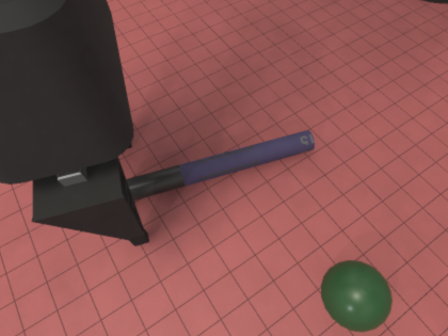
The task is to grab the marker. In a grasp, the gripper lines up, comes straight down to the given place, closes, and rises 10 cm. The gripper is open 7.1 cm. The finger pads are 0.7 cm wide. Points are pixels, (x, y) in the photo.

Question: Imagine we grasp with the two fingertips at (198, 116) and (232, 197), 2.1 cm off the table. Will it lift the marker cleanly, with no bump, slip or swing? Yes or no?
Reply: No
